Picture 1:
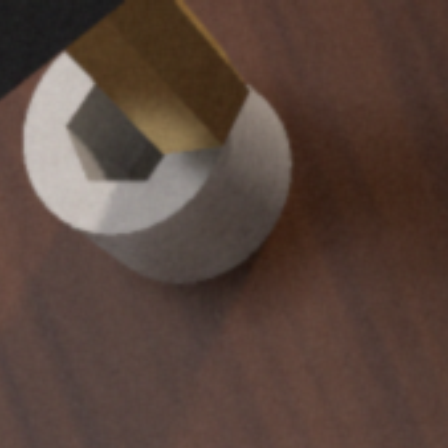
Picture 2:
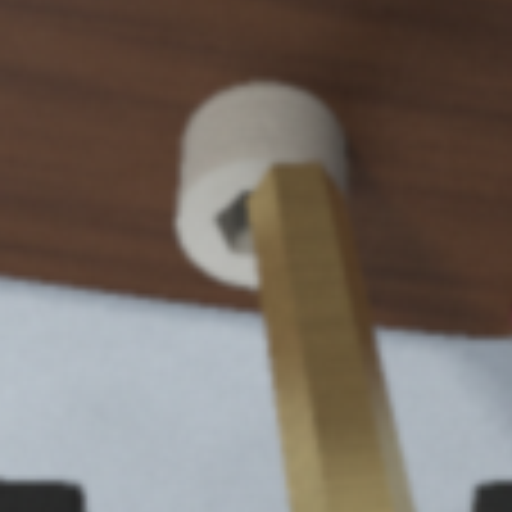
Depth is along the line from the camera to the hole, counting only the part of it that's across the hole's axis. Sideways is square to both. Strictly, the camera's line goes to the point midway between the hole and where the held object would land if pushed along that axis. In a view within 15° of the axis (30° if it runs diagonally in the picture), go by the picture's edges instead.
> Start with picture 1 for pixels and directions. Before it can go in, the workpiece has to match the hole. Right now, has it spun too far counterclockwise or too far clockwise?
counterclockwise
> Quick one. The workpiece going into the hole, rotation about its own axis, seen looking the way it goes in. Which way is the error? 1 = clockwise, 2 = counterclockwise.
2
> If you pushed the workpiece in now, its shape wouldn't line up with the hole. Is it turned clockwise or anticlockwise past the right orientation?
It's turned anticlockwise past it.
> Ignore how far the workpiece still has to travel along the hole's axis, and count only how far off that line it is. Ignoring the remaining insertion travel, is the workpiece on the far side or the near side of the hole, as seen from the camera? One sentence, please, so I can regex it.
It is on the near side.
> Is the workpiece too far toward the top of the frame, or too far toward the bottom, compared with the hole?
Too far toward the top
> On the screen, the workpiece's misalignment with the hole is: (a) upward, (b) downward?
(a) upward
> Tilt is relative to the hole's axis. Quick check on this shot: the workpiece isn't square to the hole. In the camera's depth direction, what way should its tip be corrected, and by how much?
Toward the camera, 7°
